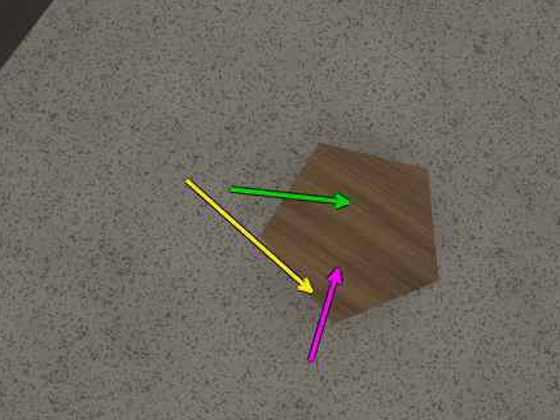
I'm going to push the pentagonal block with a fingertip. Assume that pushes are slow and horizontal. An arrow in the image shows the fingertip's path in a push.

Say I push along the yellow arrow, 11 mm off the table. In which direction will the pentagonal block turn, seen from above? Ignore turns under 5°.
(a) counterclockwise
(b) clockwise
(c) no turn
a
